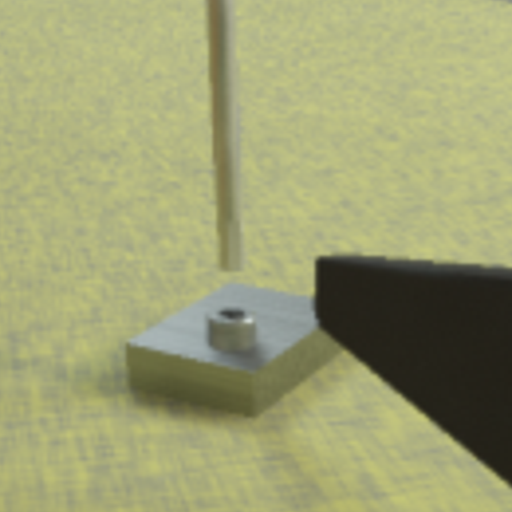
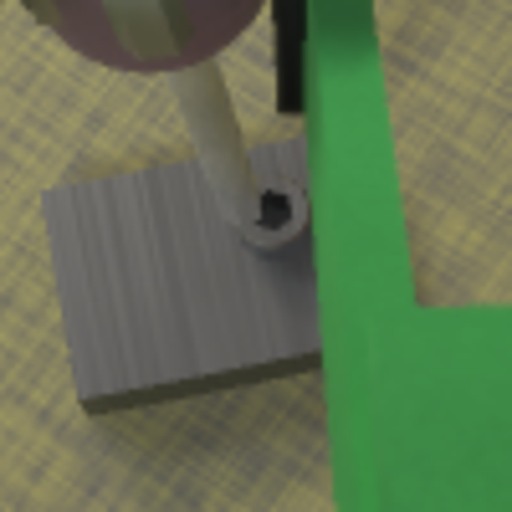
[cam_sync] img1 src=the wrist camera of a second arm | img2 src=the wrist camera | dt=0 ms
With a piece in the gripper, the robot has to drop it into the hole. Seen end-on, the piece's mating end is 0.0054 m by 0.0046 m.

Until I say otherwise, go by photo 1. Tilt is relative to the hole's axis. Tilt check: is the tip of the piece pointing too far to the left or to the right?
right
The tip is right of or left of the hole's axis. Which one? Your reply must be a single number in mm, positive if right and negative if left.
0.4
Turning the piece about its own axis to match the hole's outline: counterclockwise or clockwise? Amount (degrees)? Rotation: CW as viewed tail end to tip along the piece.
Unclear from this view: somewhere between 0 degrees and 30 degrees counterclockwise. I'd look again from closer, or from another side.
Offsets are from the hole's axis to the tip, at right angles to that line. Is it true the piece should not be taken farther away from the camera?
Yes
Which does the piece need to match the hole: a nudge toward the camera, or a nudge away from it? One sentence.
It needs a nudge toward the camera.
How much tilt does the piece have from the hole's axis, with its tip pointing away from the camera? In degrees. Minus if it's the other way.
-3
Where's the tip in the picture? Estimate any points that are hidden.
[232, 269]
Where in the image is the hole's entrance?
[231, 313]
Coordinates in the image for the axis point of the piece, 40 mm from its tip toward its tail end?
[223, 62]
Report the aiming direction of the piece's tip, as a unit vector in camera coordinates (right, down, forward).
[0.04, 0.98, 0.21]
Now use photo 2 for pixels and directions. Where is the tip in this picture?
[243, 208]
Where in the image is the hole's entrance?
[271, 210]
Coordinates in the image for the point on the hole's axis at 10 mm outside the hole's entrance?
[267, 184]
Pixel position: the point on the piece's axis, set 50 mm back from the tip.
[197, 82]
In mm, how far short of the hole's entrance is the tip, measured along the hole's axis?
7.7 mm
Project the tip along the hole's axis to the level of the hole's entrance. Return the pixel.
[247, 228]
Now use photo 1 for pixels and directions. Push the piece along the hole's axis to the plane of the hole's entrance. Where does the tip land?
[233, 306]
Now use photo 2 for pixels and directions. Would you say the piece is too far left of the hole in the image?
Yes
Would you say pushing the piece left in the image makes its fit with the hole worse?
Yes
